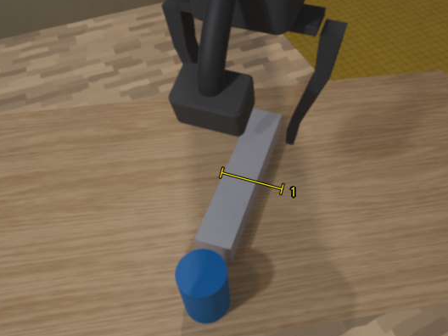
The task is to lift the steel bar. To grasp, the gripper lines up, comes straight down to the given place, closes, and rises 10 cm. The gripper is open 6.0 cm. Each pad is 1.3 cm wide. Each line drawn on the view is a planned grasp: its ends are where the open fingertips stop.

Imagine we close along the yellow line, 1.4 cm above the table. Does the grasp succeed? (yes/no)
yes
